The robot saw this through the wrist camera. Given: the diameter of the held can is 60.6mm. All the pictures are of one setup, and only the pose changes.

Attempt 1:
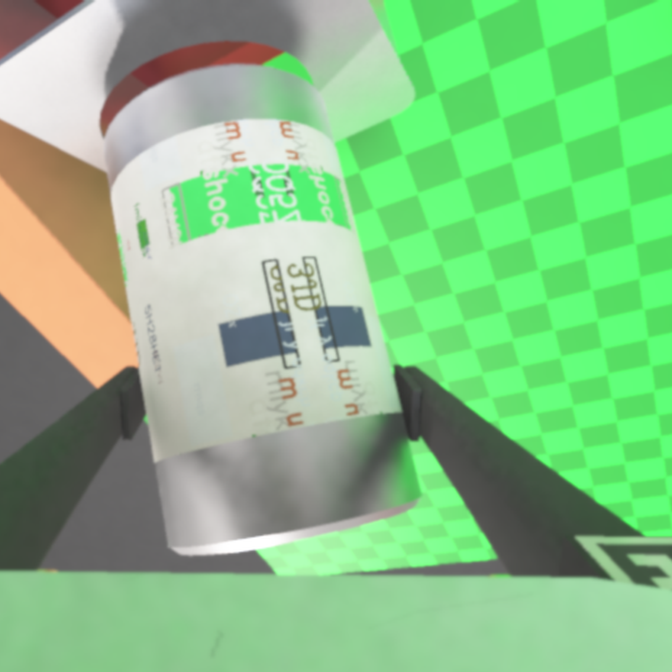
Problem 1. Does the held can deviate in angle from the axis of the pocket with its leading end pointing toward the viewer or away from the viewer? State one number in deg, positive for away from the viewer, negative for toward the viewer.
0
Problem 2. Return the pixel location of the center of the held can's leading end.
[215, 134]
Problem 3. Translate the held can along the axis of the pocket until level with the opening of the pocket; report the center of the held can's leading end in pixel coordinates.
[208, 99]

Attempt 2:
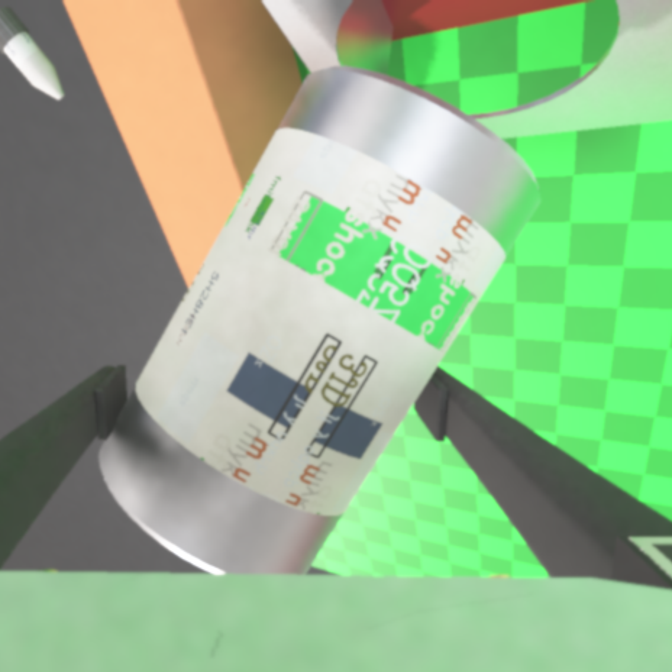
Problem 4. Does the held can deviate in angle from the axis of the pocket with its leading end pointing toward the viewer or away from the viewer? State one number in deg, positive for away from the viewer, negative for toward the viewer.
-10
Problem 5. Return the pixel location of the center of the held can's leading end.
[421, 139]
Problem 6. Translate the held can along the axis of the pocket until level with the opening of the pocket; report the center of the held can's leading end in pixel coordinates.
[432, 46]

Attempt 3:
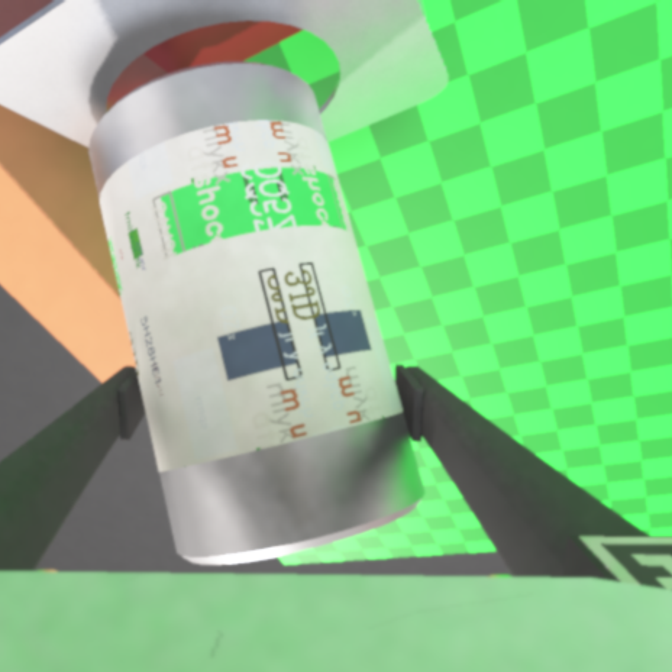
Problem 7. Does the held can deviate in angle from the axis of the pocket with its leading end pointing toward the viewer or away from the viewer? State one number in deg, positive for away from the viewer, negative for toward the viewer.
-1
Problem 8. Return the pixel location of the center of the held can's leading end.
[202, 130]
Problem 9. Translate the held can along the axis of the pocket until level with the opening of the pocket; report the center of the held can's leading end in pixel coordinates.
[198, 108]

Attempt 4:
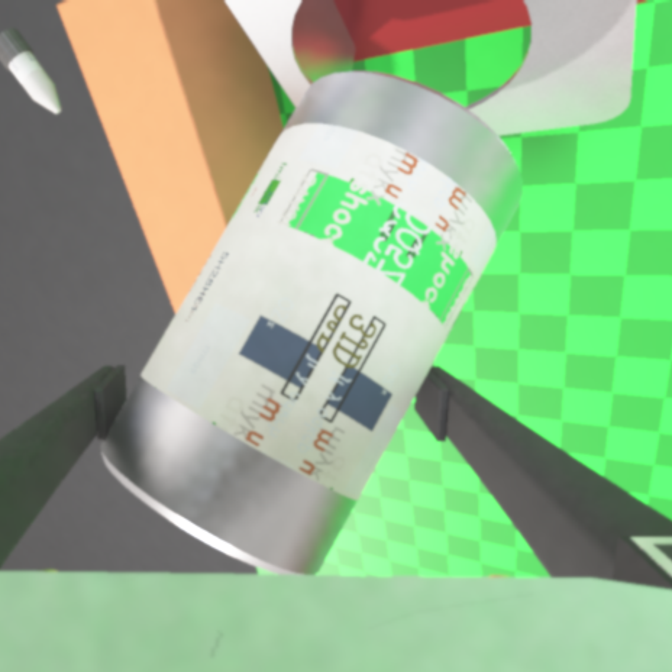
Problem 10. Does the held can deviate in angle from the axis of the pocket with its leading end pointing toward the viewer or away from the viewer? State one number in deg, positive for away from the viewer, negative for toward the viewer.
-5
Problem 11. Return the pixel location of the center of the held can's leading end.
[409, 149]
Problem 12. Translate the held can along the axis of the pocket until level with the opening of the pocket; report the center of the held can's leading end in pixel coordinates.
[424, 51]
